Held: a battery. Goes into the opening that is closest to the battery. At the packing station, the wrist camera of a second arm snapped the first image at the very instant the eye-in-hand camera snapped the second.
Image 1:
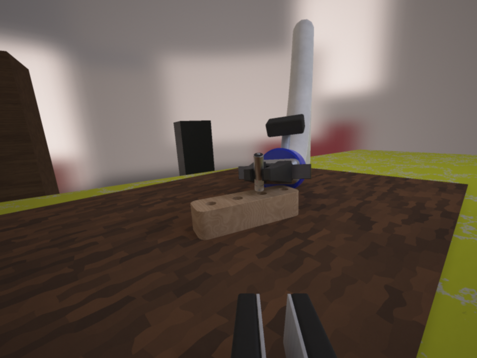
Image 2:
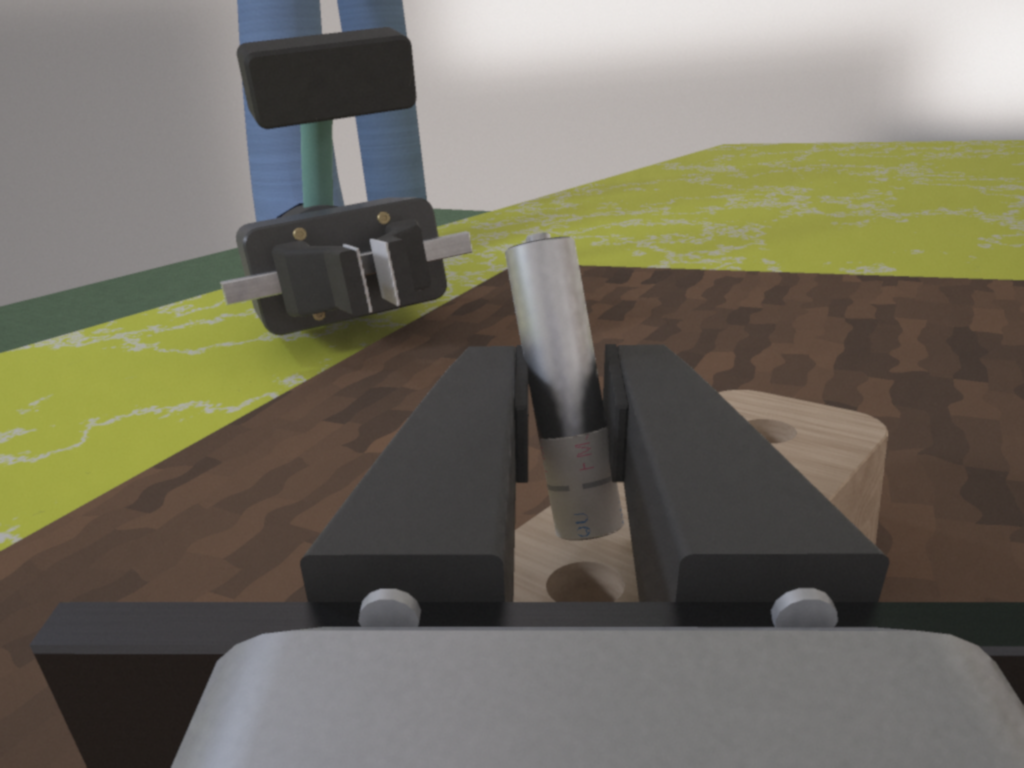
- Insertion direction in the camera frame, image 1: [0.05, 0.97, 0.22]
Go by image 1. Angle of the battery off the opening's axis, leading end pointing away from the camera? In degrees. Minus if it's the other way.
19
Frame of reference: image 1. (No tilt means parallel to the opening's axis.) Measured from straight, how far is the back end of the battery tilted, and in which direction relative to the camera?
19°, toward the camera
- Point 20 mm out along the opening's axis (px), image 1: (261, 176)
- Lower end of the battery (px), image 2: (590, 530)
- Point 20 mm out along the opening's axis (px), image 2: (579, 465)
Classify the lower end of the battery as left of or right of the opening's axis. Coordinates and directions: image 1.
Left
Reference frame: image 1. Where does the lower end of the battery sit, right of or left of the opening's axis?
Left
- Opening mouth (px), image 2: (585, 584)
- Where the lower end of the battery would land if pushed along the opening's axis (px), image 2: (591, 565)
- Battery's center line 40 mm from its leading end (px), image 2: (543, 270)
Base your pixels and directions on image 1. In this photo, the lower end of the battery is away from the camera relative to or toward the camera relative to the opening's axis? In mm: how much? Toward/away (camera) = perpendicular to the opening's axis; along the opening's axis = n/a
Toward, 4 mm
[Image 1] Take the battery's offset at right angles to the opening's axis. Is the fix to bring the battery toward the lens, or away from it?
Away from the lens, 4 mm.
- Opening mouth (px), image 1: (261, 193)
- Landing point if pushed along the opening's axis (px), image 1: (259, 194)
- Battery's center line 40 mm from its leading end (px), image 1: (258, 158)
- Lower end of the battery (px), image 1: (259, 189)
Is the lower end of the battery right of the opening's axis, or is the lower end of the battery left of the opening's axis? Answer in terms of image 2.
Right
